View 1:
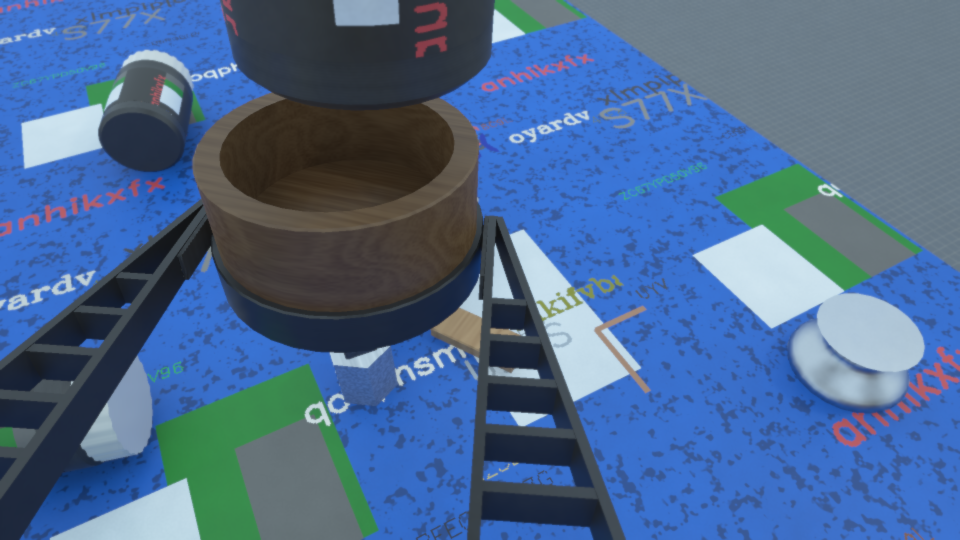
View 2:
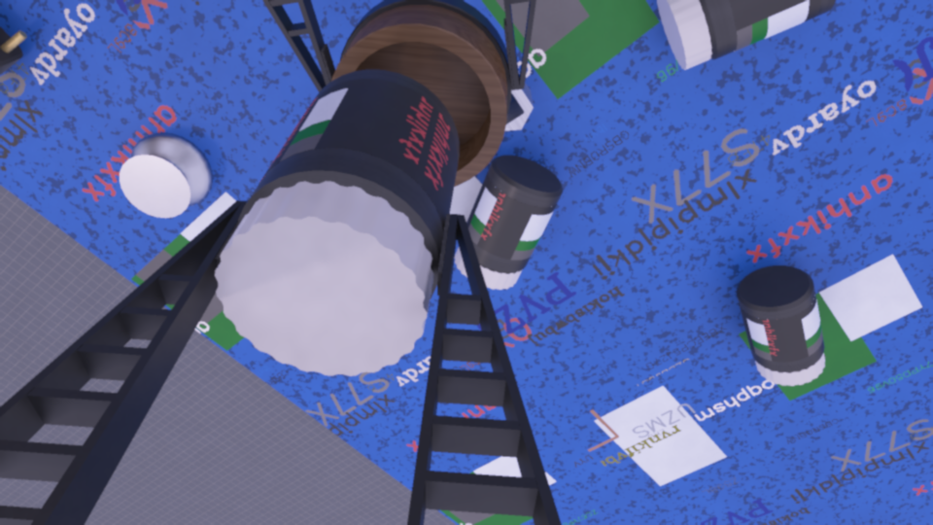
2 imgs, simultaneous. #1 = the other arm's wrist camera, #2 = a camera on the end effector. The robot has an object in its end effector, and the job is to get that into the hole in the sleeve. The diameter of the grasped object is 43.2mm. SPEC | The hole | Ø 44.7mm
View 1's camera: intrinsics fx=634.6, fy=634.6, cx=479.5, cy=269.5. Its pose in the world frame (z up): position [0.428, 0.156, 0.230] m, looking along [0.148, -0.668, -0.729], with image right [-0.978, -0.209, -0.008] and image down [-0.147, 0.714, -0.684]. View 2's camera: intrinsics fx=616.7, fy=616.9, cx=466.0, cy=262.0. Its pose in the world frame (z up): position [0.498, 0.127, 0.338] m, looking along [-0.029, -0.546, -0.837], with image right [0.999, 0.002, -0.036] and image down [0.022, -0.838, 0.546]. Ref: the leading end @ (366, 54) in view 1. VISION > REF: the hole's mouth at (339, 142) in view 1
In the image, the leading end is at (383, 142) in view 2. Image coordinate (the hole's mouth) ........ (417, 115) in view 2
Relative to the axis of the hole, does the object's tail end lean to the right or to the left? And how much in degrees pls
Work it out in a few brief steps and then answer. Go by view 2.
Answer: Leading end at (383, 142)
50 mm back along its center line: (342, 248)
If it were straight, that would be at (346, 248)
The difference has a component of 2.9 px to the left
At about 4.7 px/mm, that's 2.9 / 4.7 = 0.6 mm
Its tail end leans asin(0.6 / 50) = 1° that way, so its leading end points to the right
Answer: Left, 1°
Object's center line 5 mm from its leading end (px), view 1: (364, 26)
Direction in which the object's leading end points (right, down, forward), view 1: [-0.04, 0.74, 0.67]
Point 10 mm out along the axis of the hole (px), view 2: (413, 130)
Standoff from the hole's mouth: 18.7 mm
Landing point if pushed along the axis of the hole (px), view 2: (393, 114)
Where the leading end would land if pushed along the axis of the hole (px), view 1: (375, 148)
